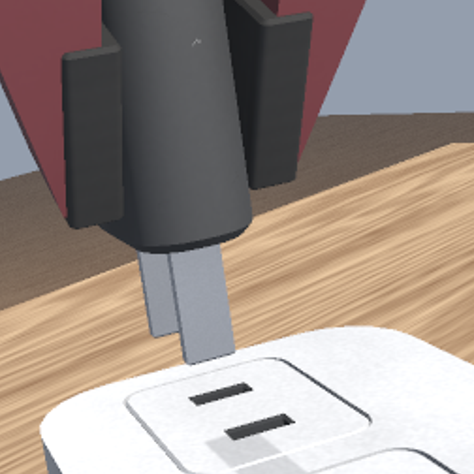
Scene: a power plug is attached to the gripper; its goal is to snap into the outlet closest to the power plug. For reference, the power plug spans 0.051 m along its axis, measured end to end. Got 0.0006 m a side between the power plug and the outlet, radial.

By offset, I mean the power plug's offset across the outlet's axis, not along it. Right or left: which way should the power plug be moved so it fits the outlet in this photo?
right
